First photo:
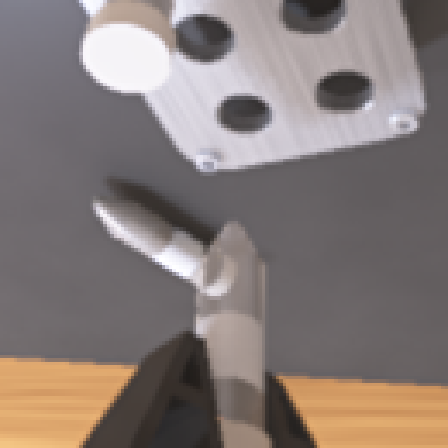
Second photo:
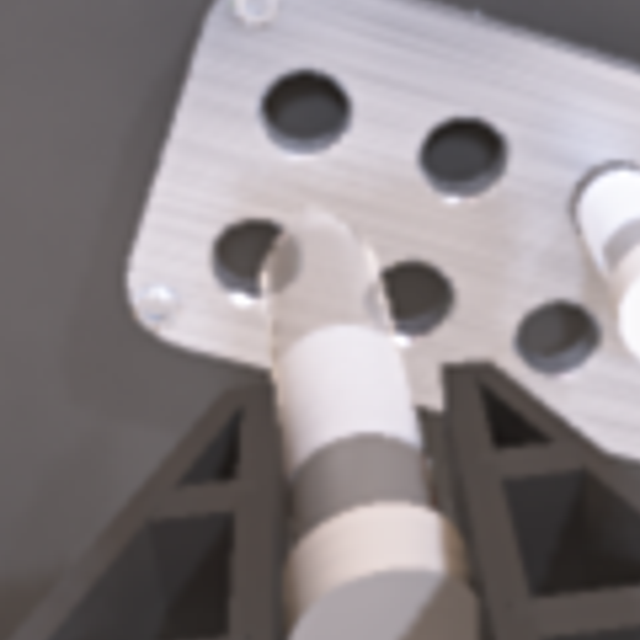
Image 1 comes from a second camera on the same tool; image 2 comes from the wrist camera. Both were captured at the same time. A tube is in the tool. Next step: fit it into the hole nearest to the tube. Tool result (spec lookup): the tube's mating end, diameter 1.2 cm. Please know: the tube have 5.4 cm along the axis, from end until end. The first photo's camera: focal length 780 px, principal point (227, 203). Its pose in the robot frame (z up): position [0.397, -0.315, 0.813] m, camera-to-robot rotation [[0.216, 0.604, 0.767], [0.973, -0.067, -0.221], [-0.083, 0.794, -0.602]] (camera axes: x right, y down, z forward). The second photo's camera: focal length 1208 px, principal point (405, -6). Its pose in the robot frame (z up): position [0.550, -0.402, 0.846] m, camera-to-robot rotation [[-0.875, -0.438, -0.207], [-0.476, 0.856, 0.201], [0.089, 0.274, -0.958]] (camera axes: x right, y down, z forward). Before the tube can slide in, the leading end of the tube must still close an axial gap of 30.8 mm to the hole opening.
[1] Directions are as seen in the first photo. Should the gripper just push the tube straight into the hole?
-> No. Swing the tube's tail end 2 deg left and 10 deg farther from the camera, pivoting on its leading end. Then slide it straight in.
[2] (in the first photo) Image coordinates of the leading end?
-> (233, 227)
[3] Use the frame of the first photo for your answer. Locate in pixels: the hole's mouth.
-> (244, 116)
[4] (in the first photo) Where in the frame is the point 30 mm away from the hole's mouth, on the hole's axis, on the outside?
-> (234, 223)
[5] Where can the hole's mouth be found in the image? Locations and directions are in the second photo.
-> (305, 114)
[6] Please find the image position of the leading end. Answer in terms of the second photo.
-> (308, 215)
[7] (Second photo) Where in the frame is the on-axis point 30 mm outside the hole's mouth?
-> (308, 212)
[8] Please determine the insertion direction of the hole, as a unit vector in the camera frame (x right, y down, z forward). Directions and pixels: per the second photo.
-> [-0.09, -0.27, 0.96]
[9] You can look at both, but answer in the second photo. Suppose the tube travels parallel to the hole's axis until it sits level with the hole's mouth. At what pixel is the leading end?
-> (305, 114)
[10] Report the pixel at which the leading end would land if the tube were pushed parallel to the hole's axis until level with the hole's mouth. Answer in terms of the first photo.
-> (244, 116)
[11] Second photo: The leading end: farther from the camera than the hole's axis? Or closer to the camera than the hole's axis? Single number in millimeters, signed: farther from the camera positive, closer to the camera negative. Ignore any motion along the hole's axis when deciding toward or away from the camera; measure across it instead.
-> 0
